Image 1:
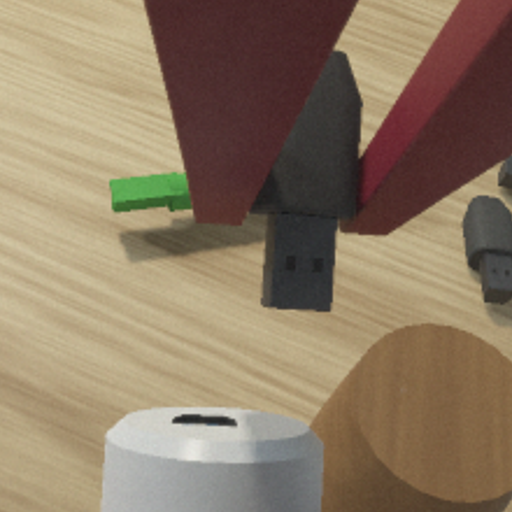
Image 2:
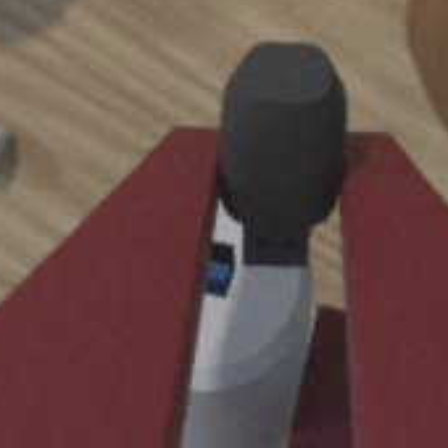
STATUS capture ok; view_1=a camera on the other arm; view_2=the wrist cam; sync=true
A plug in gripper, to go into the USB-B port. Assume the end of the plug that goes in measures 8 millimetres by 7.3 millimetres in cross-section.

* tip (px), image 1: (292, 308)
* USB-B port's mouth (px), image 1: (205, 419)
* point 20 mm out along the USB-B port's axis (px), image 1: (213, 265)
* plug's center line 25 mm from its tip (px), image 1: (305, 115)
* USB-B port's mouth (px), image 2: (206, 265)
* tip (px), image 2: (275, 239)
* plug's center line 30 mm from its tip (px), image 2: (285, 88)
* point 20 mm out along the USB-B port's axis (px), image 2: (203, 181)
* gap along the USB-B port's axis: 15.0 mm
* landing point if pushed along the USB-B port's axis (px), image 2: (273, 300)
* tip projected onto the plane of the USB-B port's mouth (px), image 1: (286, 427)
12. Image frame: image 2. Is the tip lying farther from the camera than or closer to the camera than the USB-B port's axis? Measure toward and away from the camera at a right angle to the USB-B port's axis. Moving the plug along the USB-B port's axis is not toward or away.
closer
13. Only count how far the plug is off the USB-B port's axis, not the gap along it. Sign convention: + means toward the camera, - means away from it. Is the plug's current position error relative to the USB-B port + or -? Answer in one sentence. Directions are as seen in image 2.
The error is +.
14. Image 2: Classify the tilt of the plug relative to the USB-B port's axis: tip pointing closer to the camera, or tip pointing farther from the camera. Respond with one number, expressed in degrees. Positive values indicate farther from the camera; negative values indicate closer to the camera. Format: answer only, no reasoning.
1
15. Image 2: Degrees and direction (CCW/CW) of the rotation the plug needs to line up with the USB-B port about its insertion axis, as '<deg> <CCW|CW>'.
13 CW
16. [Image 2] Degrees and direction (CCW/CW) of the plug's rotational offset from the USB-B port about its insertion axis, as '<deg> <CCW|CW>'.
13 CCW
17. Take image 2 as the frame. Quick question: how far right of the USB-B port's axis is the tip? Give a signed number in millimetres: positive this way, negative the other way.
9.2
